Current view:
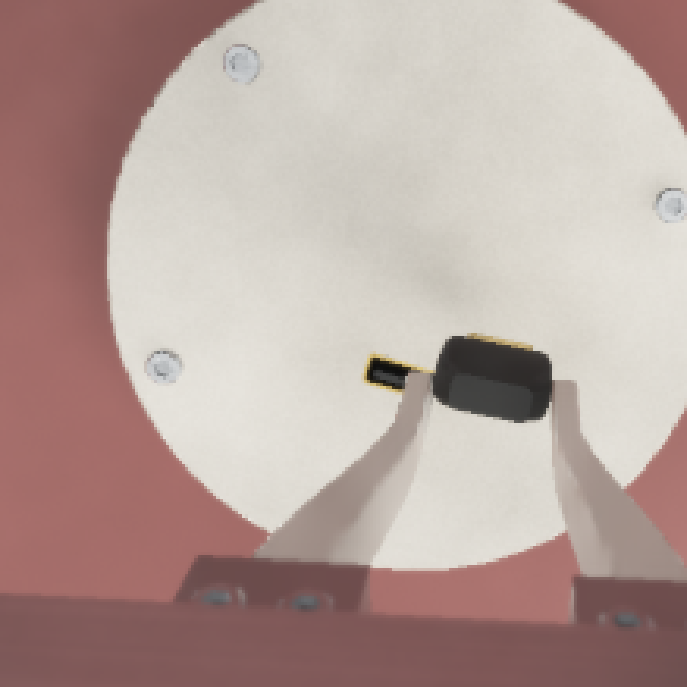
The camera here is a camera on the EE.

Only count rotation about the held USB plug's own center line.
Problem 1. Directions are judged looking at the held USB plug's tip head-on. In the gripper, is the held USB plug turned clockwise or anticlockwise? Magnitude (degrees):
anticlockwise, 9°
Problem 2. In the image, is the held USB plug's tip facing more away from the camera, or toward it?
away
